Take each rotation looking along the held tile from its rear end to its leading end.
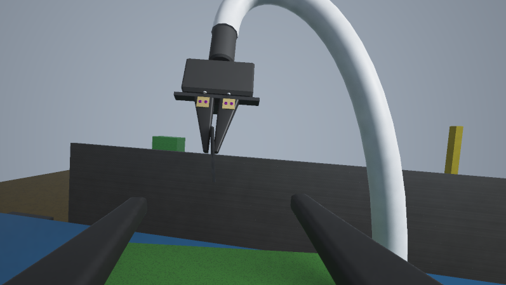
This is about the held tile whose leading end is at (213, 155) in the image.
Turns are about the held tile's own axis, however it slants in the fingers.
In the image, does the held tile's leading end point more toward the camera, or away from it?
toward
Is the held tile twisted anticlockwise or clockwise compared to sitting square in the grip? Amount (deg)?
clockwise, 5 degrees
